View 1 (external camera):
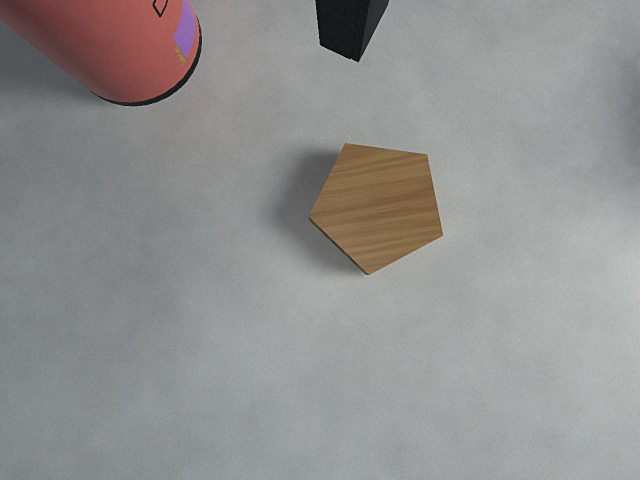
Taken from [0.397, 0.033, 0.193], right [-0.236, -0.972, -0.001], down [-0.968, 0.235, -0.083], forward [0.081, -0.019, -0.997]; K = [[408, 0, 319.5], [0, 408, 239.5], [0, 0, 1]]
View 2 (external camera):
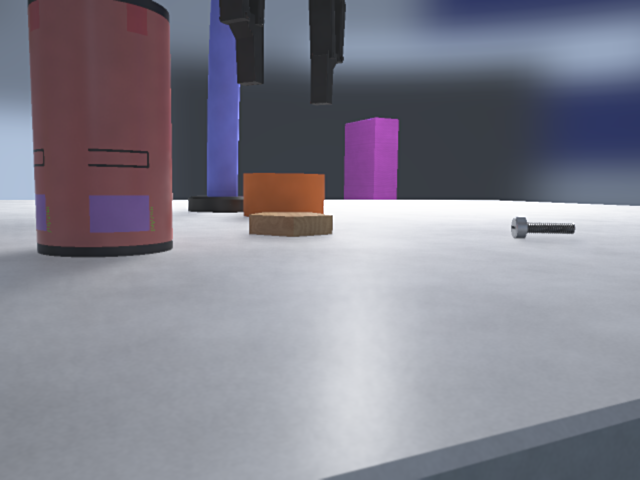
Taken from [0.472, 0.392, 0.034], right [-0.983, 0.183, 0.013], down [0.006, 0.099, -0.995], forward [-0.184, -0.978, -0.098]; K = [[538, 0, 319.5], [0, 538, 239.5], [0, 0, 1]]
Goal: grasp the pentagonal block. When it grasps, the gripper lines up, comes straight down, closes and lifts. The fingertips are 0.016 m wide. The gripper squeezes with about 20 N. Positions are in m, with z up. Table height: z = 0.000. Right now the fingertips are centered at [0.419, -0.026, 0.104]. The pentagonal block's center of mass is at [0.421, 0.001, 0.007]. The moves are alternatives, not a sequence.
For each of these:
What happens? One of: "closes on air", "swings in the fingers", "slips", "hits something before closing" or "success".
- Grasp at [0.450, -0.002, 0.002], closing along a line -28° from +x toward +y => hits something before closing
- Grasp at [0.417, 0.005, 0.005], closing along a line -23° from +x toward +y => success
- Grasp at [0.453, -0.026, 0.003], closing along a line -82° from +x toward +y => hits something before closing
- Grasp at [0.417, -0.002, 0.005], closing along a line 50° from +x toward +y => success
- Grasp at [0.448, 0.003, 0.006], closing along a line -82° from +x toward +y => slips
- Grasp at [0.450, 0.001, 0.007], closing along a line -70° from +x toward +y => slips
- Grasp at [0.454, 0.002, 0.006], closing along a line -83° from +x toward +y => slips
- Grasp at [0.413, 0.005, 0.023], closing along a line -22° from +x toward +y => closes on air
